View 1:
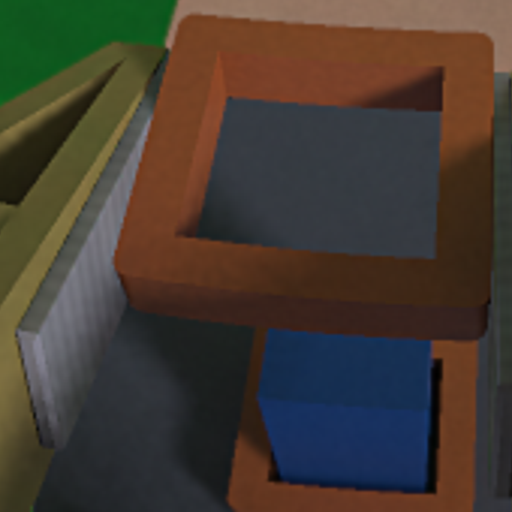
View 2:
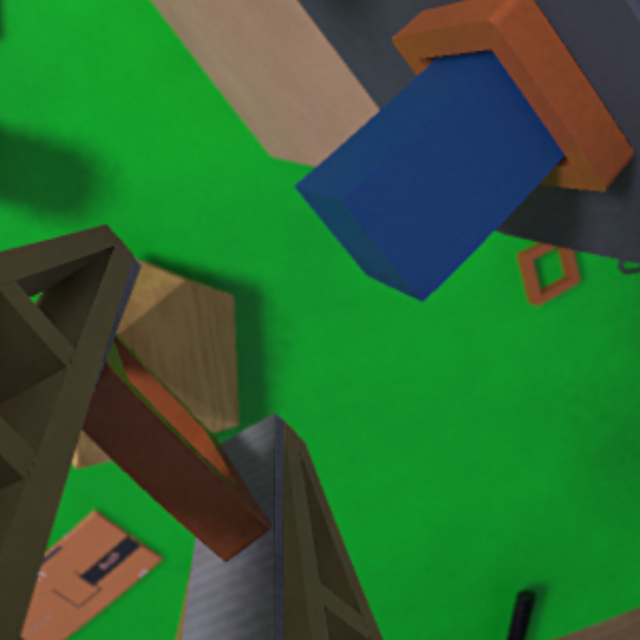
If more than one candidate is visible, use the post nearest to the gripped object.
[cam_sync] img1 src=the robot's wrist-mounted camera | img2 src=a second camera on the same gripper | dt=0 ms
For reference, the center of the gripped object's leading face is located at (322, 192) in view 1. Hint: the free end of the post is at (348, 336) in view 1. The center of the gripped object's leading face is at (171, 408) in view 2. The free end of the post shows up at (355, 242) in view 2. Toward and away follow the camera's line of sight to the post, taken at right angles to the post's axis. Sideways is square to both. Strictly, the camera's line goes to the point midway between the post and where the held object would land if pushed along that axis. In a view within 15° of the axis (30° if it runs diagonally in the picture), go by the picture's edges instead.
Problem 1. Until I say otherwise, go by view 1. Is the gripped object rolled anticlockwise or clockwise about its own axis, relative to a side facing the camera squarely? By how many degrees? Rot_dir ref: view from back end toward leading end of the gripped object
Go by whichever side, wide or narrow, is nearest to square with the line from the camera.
11° clockwise

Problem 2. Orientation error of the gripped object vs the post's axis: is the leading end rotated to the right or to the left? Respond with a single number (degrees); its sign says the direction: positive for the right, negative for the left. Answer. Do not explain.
0

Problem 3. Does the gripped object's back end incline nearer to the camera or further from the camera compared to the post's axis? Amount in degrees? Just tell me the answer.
0°

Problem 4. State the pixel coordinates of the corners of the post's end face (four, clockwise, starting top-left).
(278, 265), (433, 276), (426, 411), (257, 397)

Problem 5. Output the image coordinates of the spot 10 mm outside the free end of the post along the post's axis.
(342, 279)

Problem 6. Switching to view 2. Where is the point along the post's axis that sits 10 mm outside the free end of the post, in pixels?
(273, 313)

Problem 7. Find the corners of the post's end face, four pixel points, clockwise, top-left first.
(293, 186), (340, 200), (422, 302), (366, 275)

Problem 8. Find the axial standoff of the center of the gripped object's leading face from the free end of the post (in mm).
23

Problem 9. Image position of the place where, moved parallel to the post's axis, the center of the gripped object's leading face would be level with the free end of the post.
(361, 248)

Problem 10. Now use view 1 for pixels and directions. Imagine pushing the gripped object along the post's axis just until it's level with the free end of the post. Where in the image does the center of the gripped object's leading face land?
(338, 340)

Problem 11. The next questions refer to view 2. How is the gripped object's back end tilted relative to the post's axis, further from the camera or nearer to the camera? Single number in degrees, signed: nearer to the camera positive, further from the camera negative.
0
